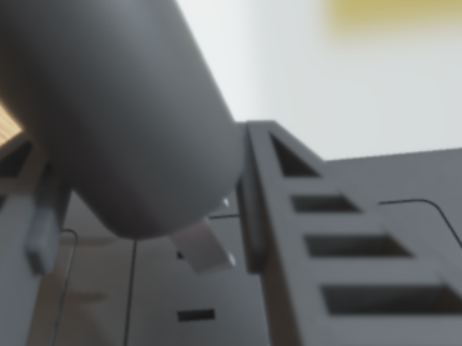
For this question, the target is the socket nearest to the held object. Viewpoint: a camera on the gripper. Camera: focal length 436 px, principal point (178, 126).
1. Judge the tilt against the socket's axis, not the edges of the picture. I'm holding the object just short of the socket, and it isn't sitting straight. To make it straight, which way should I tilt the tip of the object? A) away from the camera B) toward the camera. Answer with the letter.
A
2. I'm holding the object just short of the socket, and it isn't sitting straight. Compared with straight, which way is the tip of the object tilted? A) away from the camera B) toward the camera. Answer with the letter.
B
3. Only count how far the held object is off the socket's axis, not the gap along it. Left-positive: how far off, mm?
-4.9 mm
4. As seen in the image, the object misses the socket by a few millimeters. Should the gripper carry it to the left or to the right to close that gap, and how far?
To the left, 4.9 mm
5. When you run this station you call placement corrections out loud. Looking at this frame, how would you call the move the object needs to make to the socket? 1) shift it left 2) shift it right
1
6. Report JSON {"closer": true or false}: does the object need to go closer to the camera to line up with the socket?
{"closer": true}
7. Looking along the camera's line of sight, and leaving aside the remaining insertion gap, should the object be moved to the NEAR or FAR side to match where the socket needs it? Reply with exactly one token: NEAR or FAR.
NEAR
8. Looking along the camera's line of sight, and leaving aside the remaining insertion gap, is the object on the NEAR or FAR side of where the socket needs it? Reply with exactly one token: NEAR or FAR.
FAR
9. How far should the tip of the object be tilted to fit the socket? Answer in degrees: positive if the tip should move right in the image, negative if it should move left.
-18°
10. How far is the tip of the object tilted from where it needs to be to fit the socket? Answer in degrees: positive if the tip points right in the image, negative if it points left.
+18°
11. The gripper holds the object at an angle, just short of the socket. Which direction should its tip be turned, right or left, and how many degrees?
Left, 18 degrees
